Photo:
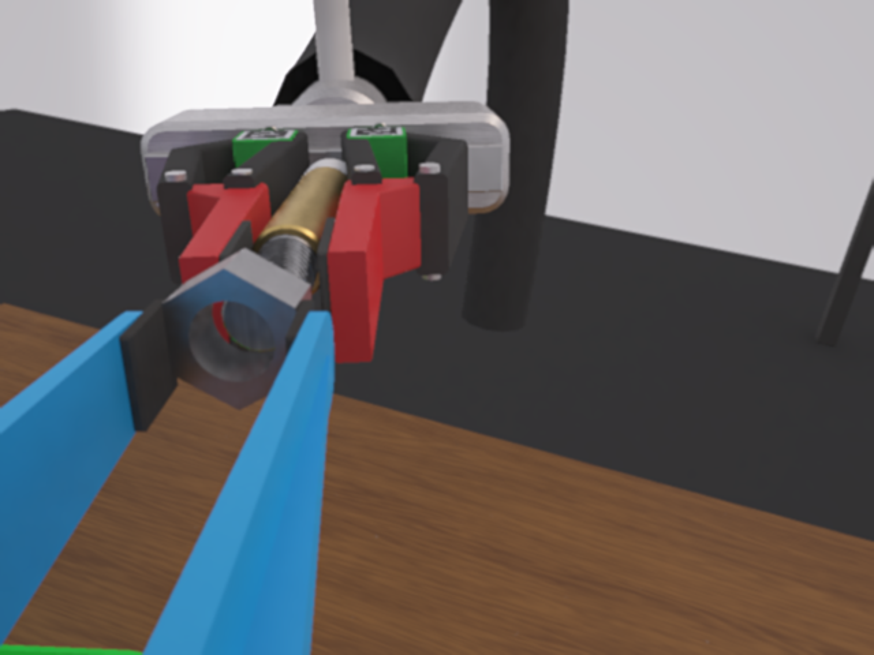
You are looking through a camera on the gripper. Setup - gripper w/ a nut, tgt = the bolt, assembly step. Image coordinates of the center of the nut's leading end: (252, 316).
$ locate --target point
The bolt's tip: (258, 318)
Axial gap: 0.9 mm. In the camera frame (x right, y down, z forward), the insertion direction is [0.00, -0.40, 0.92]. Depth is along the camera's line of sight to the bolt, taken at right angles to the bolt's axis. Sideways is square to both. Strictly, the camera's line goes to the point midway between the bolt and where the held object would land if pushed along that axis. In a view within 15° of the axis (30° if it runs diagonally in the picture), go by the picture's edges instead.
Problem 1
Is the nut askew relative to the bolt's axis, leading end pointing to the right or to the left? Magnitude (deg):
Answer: right, 4°

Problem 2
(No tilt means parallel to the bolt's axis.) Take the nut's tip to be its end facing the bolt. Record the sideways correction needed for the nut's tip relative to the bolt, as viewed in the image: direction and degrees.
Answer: Left, 4°

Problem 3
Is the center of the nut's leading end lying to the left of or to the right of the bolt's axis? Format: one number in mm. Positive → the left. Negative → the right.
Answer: 1.0

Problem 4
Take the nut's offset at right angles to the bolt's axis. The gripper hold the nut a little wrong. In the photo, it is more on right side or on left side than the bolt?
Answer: Left side

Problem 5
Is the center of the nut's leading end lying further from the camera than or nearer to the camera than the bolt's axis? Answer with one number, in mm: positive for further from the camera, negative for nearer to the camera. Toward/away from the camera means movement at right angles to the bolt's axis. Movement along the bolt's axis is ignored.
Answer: -0.2
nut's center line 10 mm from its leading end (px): (232, 341)
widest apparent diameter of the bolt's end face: 75 px
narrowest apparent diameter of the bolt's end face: 66 px
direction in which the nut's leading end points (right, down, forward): [0.08, -0.39, 0.92]
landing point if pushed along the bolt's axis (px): (253, 314)
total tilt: 4°
